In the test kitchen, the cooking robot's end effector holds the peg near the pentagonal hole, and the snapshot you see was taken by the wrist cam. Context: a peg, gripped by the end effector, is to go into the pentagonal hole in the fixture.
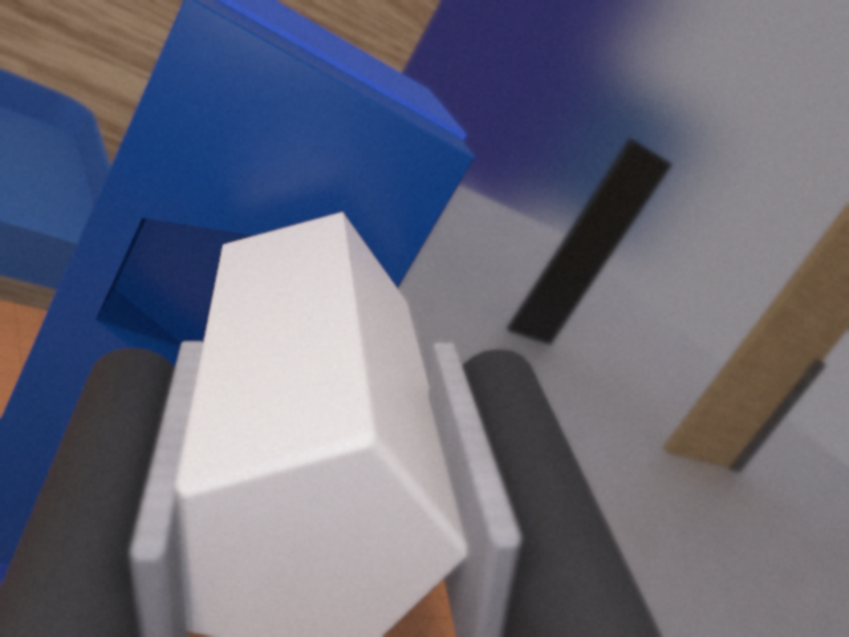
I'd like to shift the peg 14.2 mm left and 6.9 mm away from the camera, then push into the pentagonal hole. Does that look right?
No. Tilt the peg's back end 2.3° left and 4.0° towards the camera, pivoting on its tip. Roll it 25.6° clockwise, as seen from its back end. Then make that move, and guide it straight in.

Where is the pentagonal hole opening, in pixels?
[197, 304]

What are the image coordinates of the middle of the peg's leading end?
[307, 298]

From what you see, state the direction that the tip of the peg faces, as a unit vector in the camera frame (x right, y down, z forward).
[-0.14, -0.47, 0.87]

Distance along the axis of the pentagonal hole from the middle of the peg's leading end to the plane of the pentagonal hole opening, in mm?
7.1 mm

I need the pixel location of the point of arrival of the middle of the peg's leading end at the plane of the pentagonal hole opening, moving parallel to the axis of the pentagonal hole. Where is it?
[308, 279]
